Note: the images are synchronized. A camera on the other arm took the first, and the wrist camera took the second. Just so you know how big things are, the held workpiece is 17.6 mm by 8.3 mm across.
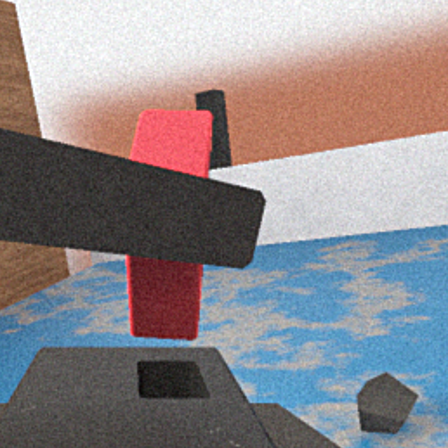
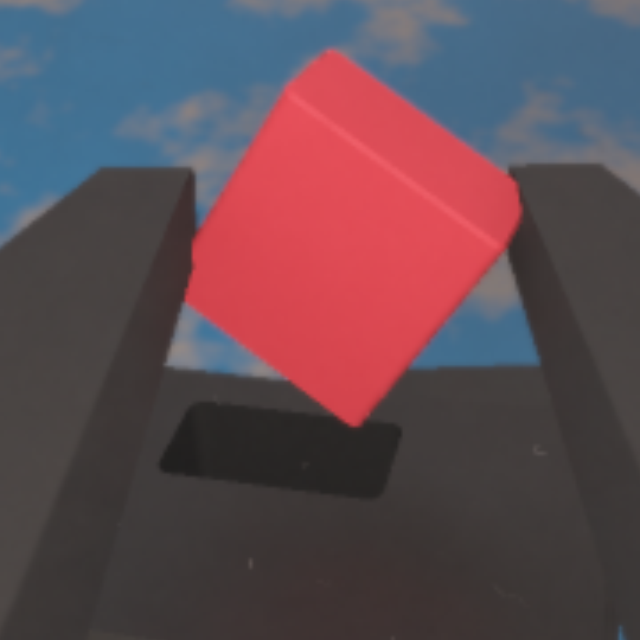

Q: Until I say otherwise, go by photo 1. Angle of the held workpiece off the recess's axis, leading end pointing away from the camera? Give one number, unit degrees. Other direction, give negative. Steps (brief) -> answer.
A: If it were straight, the held workpiece would be seen about 82° from end-on
It's seen about 49° from end-on
Its rear end leans 82 - 49 = 33° toward the camera, so its leading end points away from the camera
Answer: 33

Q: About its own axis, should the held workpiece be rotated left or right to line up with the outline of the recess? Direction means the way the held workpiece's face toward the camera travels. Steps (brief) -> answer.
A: Across its leading end, its midline runs from [138, 291] to [201, 294]
Matched to the recess, that would run from [137, 294] to [201, 291]
So it's rolled about 8° left
Answer: Right

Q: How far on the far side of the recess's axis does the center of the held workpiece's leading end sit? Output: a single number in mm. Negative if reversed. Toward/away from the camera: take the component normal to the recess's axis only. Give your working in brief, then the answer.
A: Photo 1: leading end at [169, 292], recess at [170, 377]
Photo 2: leading end at [280, 329], recess at [281, 447]
Let g be the gap along the axis, d the offset away from photo 1's camera, and s the offset to the right in photo 1
s ≈ -0.3 mm
In photo 1 it looks 11.1 mm out along the axis: 0.96 g + 0.28 d = 11.1
In photo 2 it looks 0.8 mm across the axis (right is positive): -0.91 d + 0.41 s = 0.8
Solving: g = 11.9 mm, d = -1.0 mm
Answer: -1.0

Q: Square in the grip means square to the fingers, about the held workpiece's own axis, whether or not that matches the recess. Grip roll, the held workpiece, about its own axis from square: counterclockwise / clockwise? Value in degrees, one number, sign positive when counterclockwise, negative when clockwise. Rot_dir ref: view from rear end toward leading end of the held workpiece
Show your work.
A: Across its leading end, its midline runs from [138, 291] to [201, 294]
Square in the fingers, that would run from [139, 300] to [199, 285]
So it's rolled about 25° clockwise
Answer: -25

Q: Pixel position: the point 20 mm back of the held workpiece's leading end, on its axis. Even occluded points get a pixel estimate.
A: [170, 149]

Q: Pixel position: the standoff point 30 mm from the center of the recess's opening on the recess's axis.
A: [174, 146]

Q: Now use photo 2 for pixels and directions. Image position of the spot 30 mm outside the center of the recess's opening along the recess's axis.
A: [249, 109]

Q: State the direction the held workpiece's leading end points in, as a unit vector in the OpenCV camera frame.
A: [-0.47, 0.70, 0.54]

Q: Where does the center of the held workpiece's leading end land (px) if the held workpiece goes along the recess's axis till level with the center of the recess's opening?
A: [291, 452]

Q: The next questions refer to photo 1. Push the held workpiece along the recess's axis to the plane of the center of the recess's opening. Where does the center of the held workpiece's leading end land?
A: [167, 379]

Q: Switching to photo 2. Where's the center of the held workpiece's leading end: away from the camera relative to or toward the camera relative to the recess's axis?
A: Toward

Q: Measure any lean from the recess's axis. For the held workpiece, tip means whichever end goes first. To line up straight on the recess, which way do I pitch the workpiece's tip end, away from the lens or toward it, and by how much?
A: Toward the lens, 15°

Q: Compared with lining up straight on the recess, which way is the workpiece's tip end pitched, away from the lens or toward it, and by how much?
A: Away from the lens, 15°

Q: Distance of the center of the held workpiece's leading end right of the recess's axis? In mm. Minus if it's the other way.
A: 0.8

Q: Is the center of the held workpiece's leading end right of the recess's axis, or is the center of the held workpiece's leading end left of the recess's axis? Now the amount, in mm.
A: Right, 0.8 mm
